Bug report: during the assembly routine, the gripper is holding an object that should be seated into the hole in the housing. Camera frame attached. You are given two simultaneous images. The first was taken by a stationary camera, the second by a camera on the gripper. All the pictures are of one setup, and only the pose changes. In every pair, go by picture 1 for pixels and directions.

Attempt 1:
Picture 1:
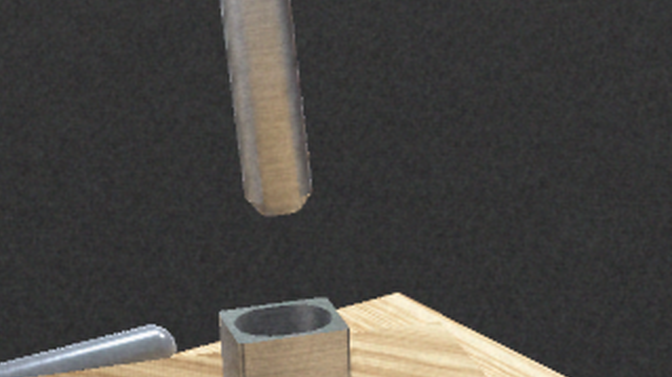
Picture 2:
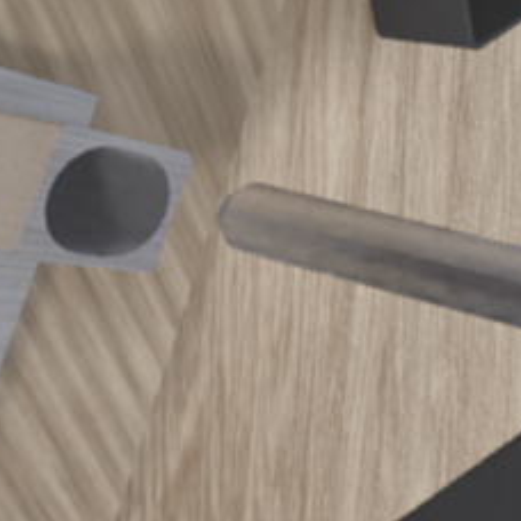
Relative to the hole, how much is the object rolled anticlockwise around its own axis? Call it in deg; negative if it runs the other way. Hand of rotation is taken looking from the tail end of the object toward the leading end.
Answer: -7

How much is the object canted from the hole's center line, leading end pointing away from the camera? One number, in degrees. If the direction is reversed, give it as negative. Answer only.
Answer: -1
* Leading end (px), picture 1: (280, 210)
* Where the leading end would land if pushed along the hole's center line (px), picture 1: (286, 323)

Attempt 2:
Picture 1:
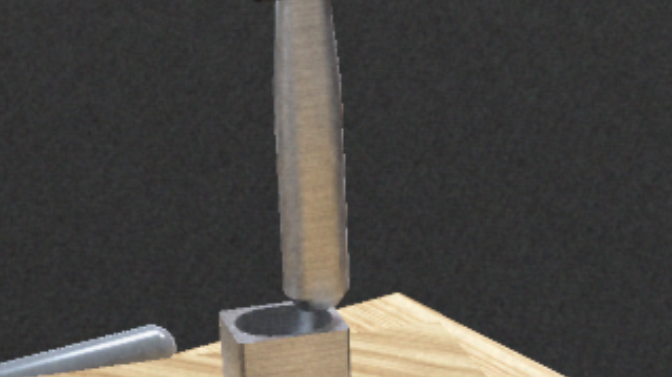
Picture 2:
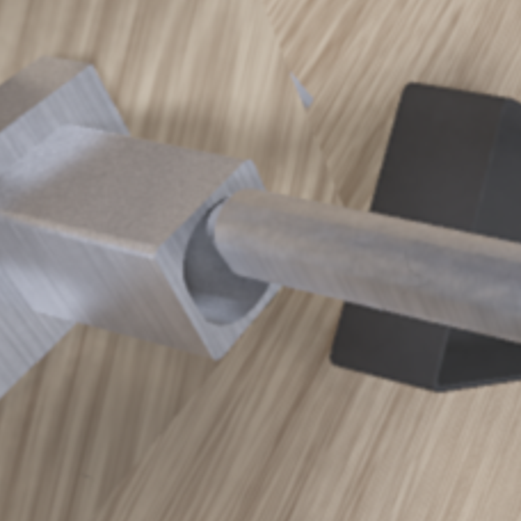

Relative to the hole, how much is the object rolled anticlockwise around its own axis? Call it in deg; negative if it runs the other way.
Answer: 4

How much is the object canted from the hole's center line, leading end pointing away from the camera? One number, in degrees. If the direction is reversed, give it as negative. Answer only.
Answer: 0
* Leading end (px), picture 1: (317, 305)
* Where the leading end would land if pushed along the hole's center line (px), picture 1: (318, 315)
